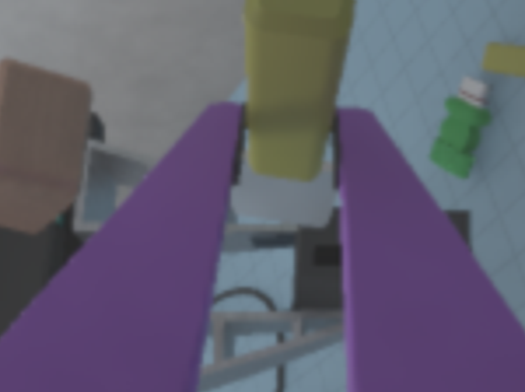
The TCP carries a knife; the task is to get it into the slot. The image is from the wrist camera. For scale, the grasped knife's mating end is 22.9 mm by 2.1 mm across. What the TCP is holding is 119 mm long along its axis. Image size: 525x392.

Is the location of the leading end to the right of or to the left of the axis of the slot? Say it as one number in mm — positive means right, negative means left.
-23.0
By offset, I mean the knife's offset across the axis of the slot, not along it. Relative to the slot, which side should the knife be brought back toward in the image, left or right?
Right
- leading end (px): (279,219)
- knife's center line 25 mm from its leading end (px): (282,193)
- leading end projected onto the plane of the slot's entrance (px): (278,242)
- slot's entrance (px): (365,256)
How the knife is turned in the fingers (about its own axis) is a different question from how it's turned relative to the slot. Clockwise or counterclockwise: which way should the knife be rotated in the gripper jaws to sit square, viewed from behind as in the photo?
Counterclockwise
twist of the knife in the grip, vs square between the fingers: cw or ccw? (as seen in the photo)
cw
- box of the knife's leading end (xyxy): [236, 210, 323, 228]
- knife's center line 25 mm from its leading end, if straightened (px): (282,178)
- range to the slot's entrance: 24.3 cm
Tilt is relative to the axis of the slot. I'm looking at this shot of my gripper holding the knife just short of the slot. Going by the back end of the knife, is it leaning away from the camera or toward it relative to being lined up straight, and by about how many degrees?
Toward the camera, 8°
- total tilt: 8 degrees
